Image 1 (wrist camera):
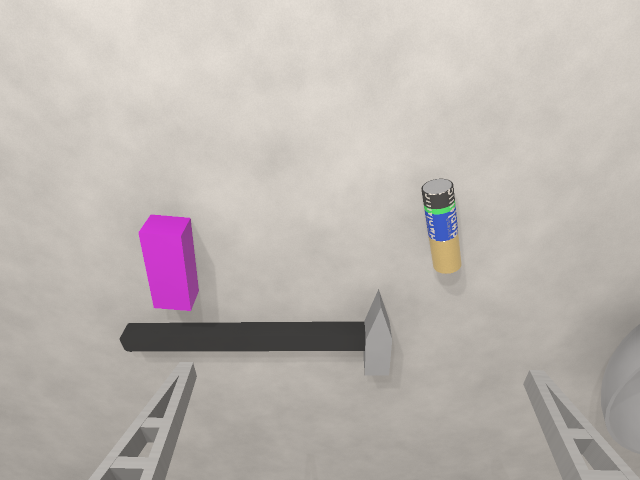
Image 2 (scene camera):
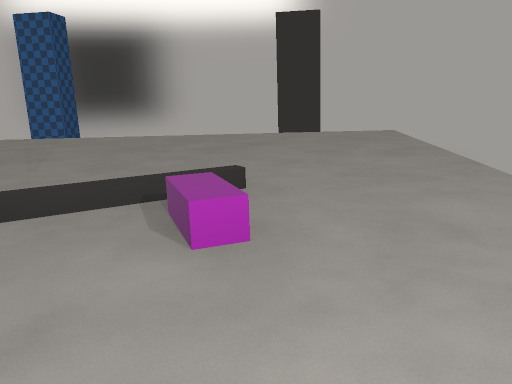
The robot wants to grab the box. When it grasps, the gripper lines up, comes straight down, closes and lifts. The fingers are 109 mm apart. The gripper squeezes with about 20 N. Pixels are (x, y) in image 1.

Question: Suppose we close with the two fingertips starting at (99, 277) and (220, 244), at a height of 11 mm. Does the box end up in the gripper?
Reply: Yes.
